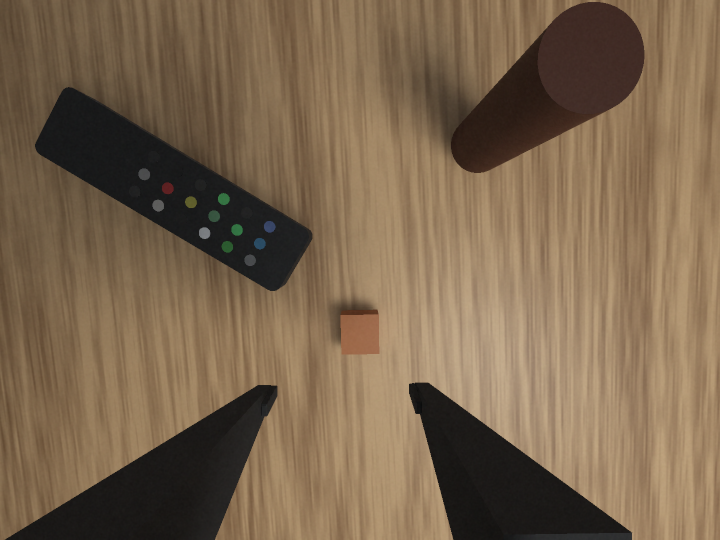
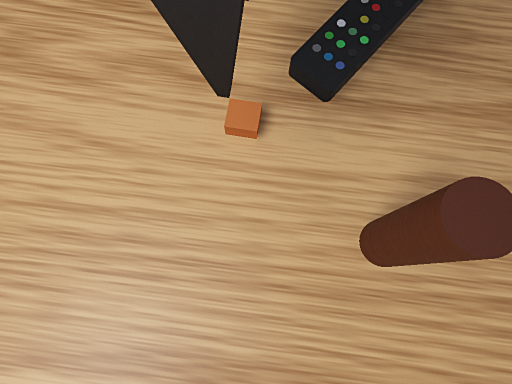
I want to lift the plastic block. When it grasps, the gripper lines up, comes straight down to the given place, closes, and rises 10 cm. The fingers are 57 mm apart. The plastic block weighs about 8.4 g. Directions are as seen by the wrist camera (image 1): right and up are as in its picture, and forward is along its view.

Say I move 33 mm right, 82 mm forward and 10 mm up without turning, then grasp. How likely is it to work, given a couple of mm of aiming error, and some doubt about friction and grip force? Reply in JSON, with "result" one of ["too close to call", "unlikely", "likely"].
{"result": "unlikely"}

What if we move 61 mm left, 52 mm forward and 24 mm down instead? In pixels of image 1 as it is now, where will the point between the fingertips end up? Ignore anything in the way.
(243, 401)

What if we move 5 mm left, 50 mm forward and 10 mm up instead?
(338, 343)

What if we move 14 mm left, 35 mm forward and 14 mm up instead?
(320, 341)

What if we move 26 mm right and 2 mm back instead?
(404, 391)

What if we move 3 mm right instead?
(351, 389)

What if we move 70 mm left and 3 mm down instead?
(181, 397)

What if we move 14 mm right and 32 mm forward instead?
(373, 369)
